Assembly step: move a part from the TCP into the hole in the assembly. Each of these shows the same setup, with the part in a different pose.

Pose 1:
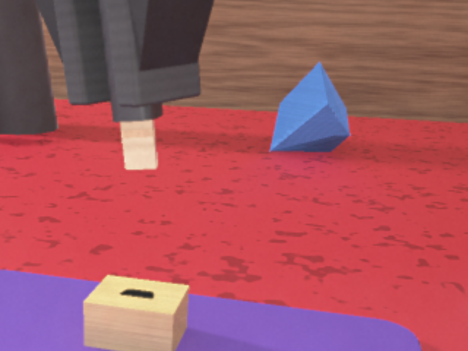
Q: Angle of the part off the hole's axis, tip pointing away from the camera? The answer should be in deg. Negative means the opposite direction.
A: -1
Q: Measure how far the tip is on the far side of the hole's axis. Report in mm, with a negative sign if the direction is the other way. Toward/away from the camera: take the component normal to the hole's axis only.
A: 3.3
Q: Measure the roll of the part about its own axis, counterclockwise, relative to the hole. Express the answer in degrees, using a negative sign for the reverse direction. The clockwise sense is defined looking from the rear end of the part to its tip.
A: -5
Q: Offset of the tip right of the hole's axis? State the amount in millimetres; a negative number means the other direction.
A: 0.6
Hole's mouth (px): (138, 293)
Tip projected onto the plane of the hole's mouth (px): (140, 288)

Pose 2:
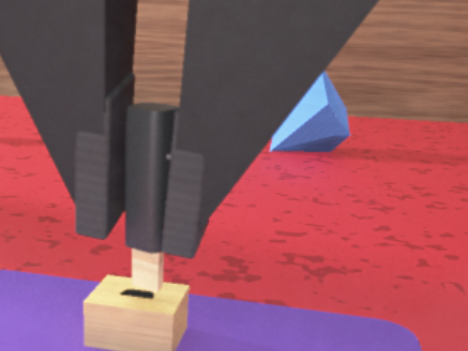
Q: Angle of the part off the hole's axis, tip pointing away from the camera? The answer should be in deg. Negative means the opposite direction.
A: 2
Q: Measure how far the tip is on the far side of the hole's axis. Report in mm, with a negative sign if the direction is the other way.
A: -1.6
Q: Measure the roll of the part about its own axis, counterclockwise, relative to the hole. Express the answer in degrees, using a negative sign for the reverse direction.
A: -21
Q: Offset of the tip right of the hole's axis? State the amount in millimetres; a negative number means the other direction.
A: 2.5
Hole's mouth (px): (138, 293)
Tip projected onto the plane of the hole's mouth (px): (148, 296)

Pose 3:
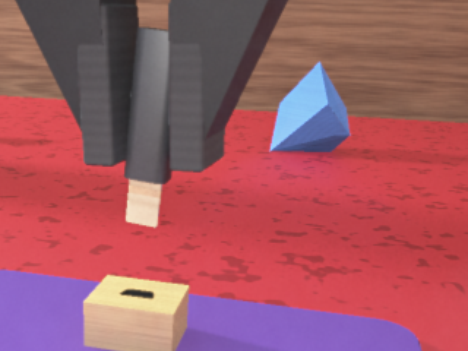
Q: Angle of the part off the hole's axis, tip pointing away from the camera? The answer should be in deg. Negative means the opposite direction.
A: 1
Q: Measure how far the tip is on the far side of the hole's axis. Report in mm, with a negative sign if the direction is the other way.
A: 2.6
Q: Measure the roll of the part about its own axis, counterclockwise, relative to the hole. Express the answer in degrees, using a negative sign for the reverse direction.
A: 0
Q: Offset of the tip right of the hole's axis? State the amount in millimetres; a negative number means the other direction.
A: 0.8
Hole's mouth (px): (138, 293)
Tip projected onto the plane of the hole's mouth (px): (141, 289)

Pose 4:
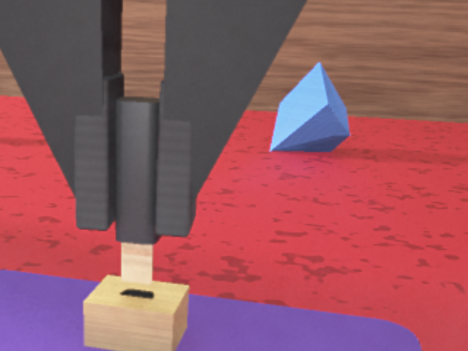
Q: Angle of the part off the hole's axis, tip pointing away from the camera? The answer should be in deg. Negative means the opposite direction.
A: 0
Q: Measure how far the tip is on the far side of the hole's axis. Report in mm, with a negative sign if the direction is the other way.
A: -0.3
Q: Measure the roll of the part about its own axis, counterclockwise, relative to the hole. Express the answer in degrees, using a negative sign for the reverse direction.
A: 0
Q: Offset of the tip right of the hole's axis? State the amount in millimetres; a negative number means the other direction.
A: -0.1
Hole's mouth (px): (138, 293)
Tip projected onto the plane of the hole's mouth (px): (137, 293)

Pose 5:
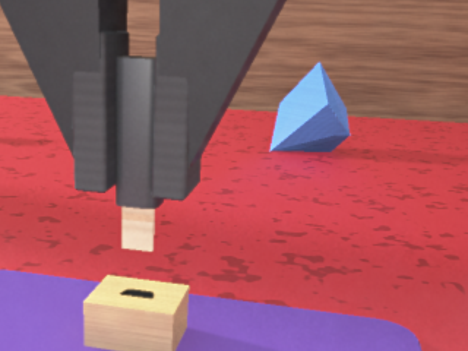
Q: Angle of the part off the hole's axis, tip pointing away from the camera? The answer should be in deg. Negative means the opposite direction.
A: 0
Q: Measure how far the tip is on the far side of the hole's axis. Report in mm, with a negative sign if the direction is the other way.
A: 0.0
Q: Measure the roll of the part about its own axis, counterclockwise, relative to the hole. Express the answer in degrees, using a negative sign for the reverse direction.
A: 0
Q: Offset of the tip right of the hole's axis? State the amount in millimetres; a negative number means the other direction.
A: 0.0
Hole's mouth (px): (138, 293)
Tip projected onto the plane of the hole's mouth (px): (138, 293)
